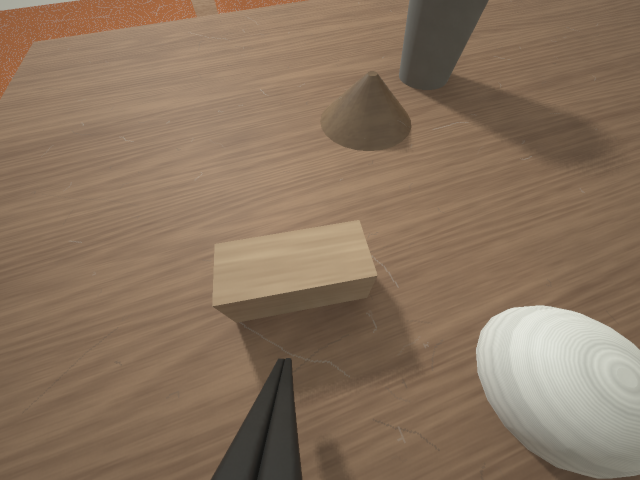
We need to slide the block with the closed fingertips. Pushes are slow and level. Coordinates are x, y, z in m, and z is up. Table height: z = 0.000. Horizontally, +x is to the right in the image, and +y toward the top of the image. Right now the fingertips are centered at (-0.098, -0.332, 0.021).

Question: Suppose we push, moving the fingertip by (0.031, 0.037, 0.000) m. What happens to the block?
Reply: It slides, and turns counterclockwise by about 10° (seen from above).

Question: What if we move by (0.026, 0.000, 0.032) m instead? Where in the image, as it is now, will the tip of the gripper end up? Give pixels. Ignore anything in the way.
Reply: (368, 360)
